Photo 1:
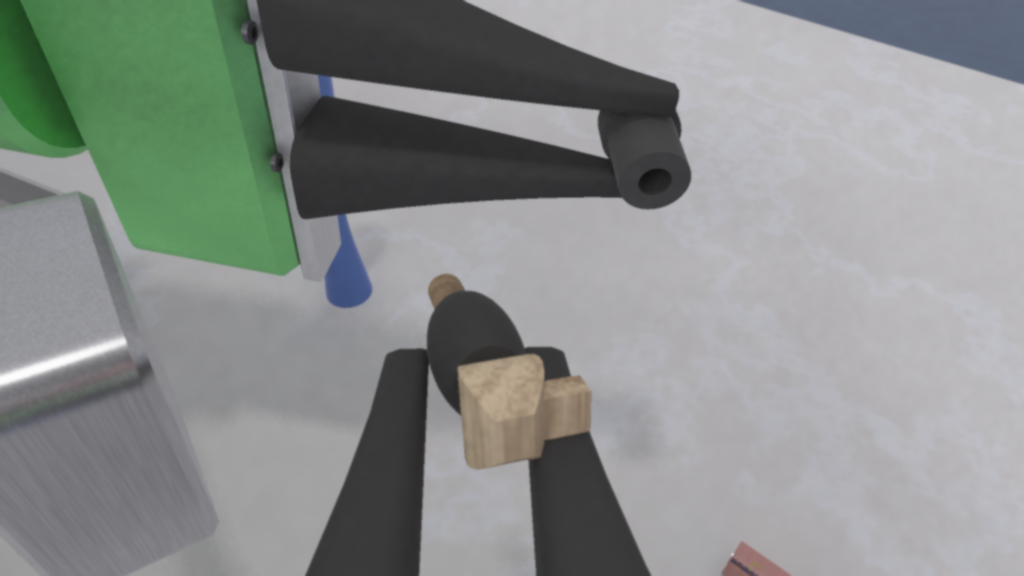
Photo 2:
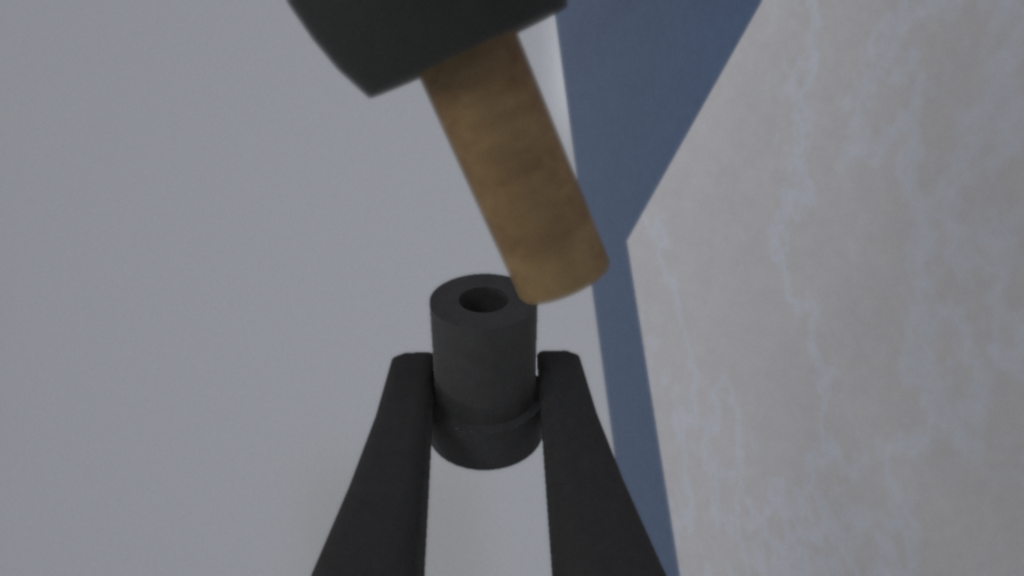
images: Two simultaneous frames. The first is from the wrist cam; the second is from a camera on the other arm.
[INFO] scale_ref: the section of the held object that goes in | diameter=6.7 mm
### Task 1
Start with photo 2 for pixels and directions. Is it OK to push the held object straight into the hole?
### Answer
Not yet. Swing the held object's tail end 24° right and 12° toward the camera, pivoting on its tip. Shift the held object 7.6 mm left and 44.6 mm away from the camera. Then guide it straight in.
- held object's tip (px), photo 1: x=444, y=289
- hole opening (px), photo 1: x=654, y=181
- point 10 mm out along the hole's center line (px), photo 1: x=663, y=211
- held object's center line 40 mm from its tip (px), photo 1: x=498, y=402
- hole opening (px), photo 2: x=483, y=299
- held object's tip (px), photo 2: x=565, y=281
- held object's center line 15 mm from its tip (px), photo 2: x=474, y=71
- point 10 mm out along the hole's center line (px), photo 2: x=482, y=237
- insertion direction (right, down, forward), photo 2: [-0.01, 0.87, 0.50]
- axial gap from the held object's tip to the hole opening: 28.0 mm
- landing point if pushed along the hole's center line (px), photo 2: x=551, y=555
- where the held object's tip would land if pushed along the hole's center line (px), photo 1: x=448, y=195
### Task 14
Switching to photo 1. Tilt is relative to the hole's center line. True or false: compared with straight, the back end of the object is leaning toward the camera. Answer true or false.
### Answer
true
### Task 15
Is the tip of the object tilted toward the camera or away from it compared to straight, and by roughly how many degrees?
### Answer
Away from the camera, 21°
